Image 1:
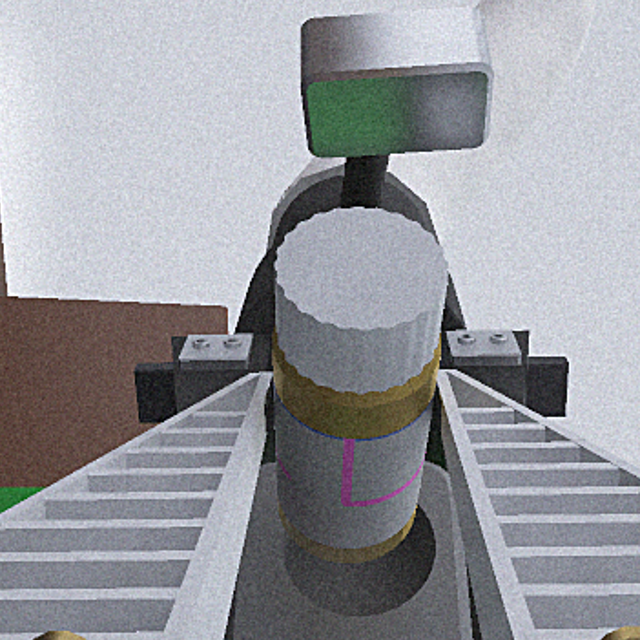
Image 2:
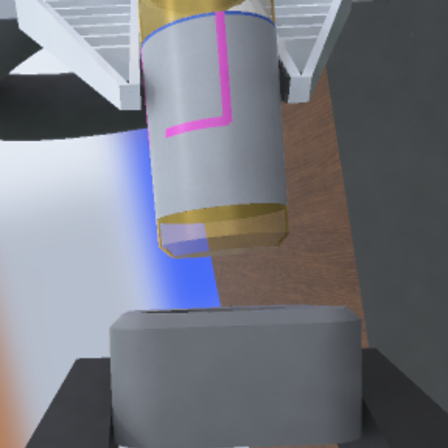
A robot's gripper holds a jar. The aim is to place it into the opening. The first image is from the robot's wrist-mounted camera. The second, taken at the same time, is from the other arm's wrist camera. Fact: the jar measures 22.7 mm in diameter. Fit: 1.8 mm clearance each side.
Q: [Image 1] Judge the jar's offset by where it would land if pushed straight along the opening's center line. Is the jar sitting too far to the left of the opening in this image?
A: Yes

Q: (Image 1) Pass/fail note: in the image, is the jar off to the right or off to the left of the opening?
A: Off to the left

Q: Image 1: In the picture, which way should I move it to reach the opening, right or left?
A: right

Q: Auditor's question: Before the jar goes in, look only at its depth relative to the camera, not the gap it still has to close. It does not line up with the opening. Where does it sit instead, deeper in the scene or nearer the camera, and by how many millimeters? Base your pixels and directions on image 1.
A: Deeper in the scene, 1.3 mm

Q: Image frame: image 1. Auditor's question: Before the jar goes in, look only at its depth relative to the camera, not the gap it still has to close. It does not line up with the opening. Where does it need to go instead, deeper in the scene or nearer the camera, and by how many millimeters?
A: Nearer the camera, 1.3 mm

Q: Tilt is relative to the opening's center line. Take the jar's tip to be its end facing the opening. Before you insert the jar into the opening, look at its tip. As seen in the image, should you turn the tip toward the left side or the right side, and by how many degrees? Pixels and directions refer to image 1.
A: The right side, 3 degrees
